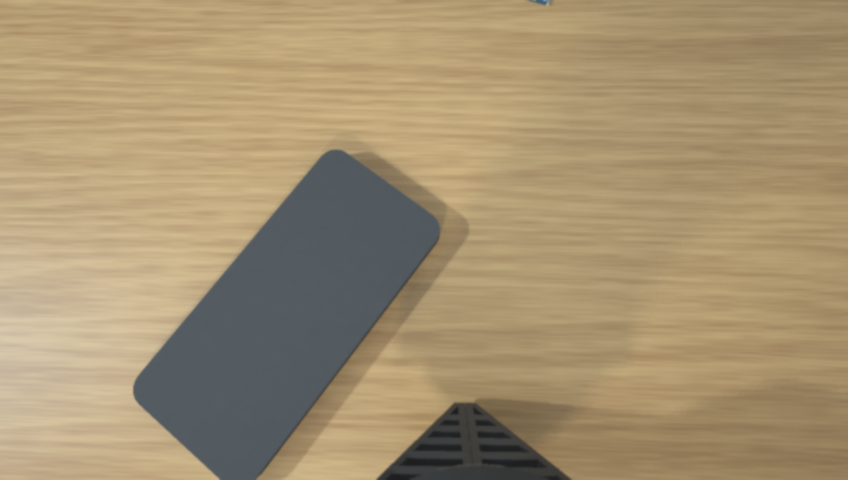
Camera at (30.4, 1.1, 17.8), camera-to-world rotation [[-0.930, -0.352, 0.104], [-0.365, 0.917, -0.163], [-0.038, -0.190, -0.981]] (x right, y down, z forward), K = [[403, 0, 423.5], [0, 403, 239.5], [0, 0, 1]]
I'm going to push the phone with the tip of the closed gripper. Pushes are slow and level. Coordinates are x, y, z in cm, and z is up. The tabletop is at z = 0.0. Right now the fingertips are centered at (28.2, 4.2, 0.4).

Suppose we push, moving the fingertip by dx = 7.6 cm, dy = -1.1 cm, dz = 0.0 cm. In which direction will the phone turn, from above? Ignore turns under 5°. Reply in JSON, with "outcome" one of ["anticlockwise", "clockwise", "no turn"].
{"outcome": "no turn"}

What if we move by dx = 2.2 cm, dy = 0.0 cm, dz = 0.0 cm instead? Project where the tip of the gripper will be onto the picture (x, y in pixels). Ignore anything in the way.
(413, 387)

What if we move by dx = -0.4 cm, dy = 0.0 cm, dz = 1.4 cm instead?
(478, 422)

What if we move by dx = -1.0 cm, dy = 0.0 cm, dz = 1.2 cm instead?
(493, 427)

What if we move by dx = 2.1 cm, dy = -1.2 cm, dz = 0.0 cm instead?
(426, 361)

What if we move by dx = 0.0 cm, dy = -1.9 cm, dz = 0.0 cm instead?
(481, 363)

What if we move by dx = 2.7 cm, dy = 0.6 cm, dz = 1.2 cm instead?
(394, 402)
